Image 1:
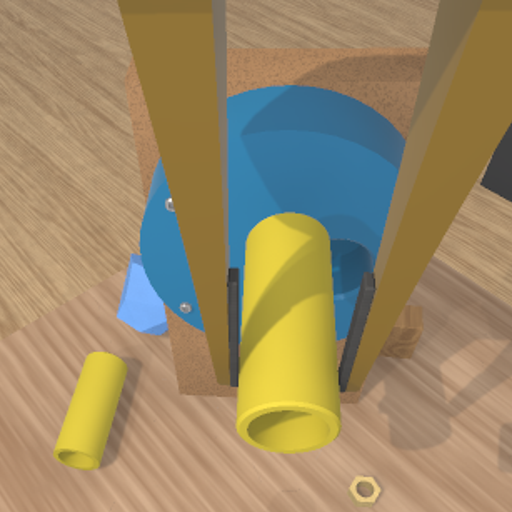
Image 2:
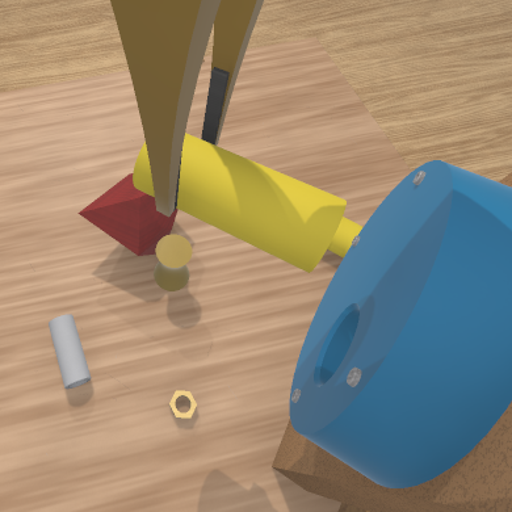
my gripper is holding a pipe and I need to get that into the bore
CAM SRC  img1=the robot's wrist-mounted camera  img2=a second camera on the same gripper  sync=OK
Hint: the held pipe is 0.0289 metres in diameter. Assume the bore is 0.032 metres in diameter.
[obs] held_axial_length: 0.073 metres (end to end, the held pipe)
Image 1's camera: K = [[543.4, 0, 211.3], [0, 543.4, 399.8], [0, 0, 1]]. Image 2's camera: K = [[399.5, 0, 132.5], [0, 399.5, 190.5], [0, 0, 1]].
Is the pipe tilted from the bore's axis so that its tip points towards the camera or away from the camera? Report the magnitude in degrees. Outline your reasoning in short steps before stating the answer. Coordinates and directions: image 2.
If it were straight, the pipe would be seen about 83° from end-on
It's seen about 82° from end-on
Its rear end leans 83 - 82 = 1° towards the camera, so its tip points away from the camera
=> Away, 1 degree
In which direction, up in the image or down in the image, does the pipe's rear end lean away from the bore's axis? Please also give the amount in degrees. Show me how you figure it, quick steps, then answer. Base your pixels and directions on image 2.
Tip at (326,236)
50 mm back along its center line: (199,179)
If it were straight, that would be at (201,176)
The difference has a component of 2.6 px down in the image
At about 2.52 px/mm, that's 2.6 / 2.52 = 1.0 mm
Its rear end leans asin(1.0 / 50) = 1° that way, so its tip points up in the image
=> Down, 1 degree
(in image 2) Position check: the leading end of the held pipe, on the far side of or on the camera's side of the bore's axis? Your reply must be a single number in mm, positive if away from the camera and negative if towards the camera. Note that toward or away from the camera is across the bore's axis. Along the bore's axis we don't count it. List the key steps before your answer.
Image 2: tip at (326,236), bore at (335,343)
Image 1: tip at (287,246), bore at (333,271)
Let g be the gap along the axis, d the offset away from image 2's camera, and s the offset downward in image 2
s ≈ -33.8 mm
In image 2 it looks 16.8 mm out along the axis: 0.97 g + 0.23 d + 0.02 s = 16.8
In image 1 it looks -15.2 mm across the axis (right is positive): -0.59 d + 0.81 s = -15.2
Solving: g = 22.9 mm, d = -20.6 mm
=> -20.6
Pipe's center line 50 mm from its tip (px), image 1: (287,364)
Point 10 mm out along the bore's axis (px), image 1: (333,289)
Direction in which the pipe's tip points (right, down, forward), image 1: [0.07, -0.85, 0.52]
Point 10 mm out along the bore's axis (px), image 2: (310,329)
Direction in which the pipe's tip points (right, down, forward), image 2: [0.85, 0.42, -0.31]
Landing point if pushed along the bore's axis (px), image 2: (393,268)
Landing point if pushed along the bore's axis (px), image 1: (288,203)
